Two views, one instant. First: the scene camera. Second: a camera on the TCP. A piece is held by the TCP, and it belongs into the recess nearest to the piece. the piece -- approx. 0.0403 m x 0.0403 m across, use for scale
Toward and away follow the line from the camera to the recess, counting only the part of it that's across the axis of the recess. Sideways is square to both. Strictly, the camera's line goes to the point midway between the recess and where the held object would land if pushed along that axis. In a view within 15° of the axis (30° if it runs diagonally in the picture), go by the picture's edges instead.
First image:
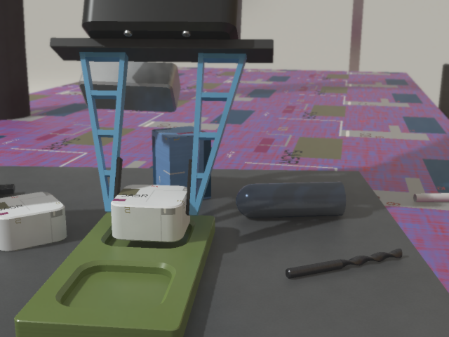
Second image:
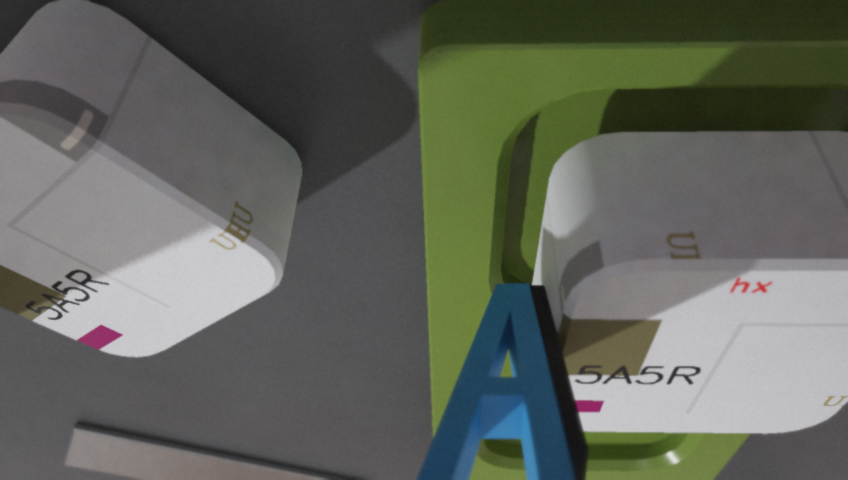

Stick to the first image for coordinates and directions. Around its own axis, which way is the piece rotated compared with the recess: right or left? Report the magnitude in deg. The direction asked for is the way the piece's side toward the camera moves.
0°
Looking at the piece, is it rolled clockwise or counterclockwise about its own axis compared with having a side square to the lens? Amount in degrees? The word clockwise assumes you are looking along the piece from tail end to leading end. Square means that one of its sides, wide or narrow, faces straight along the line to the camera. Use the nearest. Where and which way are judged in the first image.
Clockwise, 13°
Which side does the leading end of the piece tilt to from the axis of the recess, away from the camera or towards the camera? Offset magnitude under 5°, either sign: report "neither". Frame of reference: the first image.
neither
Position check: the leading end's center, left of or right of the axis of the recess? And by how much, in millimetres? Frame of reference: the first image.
Right, 1.6 mm
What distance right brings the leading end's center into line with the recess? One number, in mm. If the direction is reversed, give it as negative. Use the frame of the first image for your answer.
-1.6
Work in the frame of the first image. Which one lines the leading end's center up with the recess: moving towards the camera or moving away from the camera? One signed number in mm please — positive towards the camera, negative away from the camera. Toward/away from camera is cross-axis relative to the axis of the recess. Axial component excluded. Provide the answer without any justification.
-0.5
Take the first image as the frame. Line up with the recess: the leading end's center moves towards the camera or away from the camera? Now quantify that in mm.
Away, 0.5 mm
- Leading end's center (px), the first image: (152, 228)
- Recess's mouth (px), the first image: (150, 230)
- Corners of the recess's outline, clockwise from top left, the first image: (122, 215), (194, 218), (182, 248), (99, 244)
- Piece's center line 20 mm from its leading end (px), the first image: (151, 195)
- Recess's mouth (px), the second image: (668, 227)
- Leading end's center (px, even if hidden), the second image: (682, 235)
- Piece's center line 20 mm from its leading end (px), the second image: (717, 361)
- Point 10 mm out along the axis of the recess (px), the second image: (684, 284)
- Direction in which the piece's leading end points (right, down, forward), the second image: [0.02, -0.77, 0.63]
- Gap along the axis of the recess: 1.5 mm
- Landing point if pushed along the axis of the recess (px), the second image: (680, 227)
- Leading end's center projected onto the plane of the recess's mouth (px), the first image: (152, 231)
